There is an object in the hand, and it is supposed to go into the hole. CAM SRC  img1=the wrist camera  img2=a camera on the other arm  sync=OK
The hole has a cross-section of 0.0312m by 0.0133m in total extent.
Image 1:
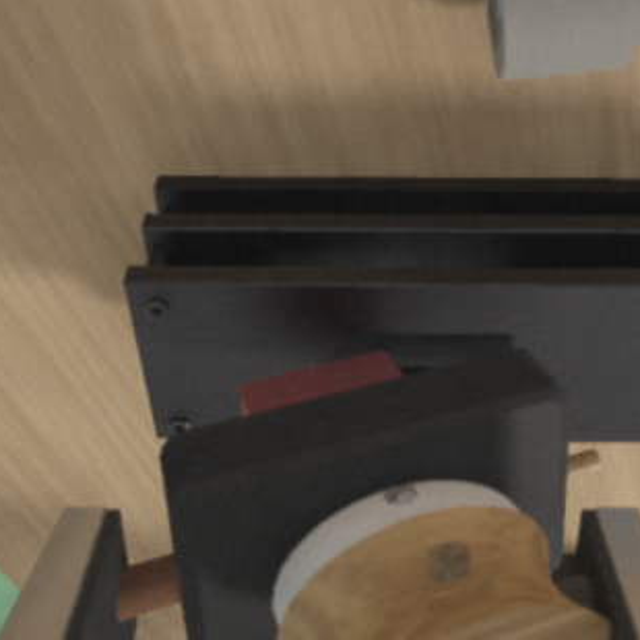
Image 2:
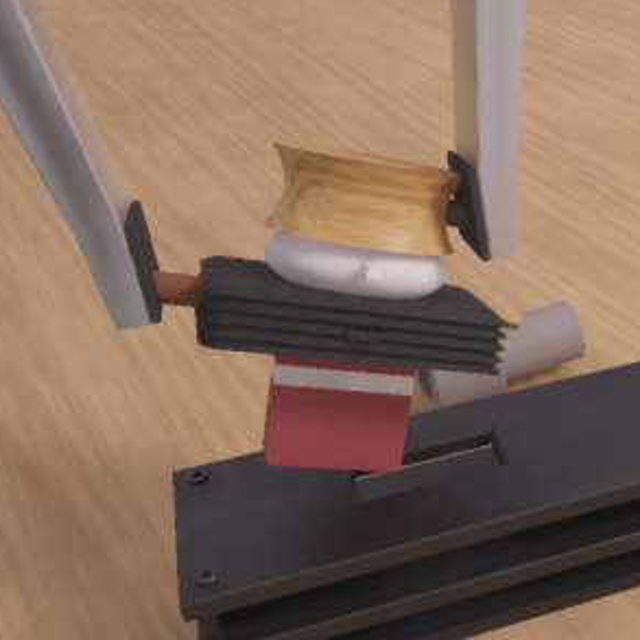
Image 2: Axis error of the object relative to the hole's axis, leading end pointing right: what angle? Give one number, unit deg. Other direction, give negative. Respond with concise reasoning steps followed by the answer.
Leading end at (331, 461)
50 mm back along its center line: (362, 227)
If it were straight, that would be at (278, 250)
The difference has a component of 86.6 px right
At about 5.36 px/mm, that's 86.6 / 5.36 = 16.2 mm
Its rear end leans asin(16.2 / 50) = 19° that way, so its leading end points left
So: -19

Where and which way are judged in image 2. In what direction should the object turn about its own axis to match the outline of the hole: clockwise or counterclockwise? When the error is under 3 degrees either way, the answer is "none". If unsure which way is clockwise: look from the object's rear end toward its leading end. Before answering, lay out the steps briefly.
Across its leading end, its midline runs from (266, 457) to (392, 464)
Matched to the hole, that would run from (266, 457) to (392, 464)
So it's rolled about 0°
So: none

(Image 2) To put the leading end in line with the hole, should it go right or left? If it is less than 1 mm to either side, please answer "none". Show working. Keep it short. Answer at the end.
Leading end at (331, 461), hole at (427, 462)
Gap along the axis ≈ 6.4 mm
Pushed straight in, it lands at (336, 484)
Its miss has a component of 93.4 px left
Scale that way ≈ 4.74 px/mm
Offset = 93.4 / 4.74 = 19.7 mm
So: Right

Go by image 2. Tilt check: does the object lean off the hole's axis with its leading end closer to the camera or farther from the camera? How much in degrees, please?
Closer, 17 degrees
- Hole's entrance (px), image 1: (421, 361)
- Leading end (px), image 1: (314, 387)
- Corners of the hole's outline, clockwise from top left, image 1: (337, 336), (509, 337), (501, 385), (338, 384)
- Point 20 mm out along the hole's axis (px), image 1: (428, 455)
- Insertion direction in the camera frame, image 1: [0.01, -0.57, 0.82]
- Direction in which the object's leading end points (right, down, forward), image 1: [-0.33, -0.31, 0.89]
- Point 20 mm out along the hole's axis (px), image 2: (414, 388)
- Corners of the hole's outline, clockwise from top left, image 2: (351, 462), (489, 429), (504, 462), (361, 499)
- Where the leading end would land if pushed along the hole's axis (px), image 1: (315, 359)
